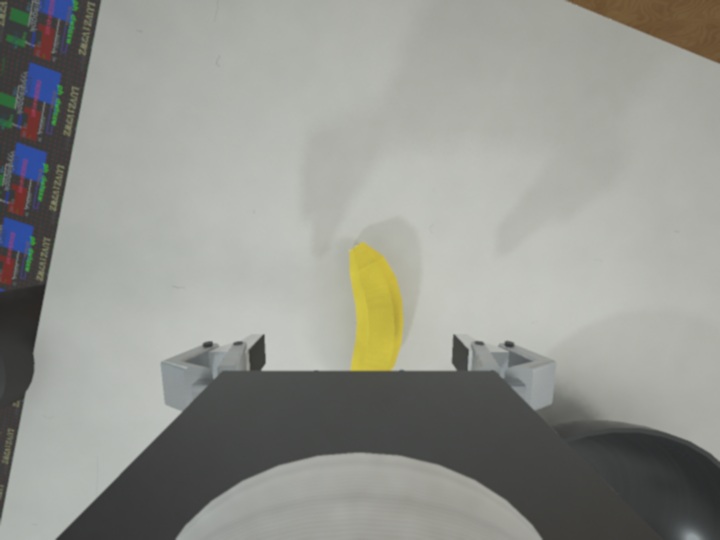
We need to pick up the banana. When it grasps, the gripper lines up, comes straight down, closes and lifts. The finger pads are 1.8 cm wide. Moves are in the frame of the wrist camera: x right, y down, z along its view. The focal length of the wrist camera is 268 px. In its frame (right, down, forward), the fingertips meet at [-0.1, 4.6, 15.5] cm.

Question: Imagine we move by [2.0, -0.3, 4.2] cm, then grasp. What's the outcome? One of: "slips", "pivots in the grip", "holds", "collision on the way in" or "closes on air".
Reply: holds
